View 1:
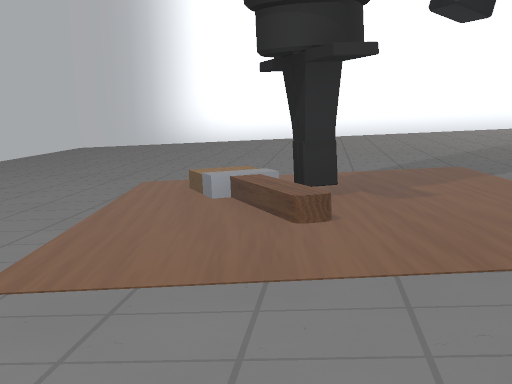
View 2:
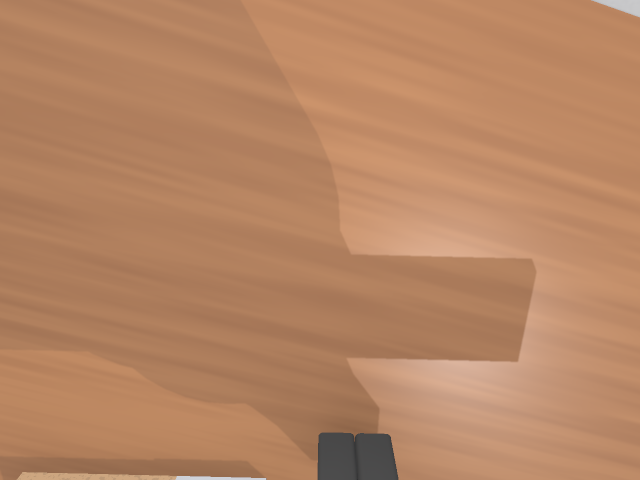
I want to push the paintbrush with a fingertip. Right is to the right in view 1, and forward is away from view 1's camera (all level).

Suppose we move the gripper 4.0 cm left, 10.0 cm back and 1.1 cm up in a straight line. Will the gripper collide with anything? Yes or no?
Yes
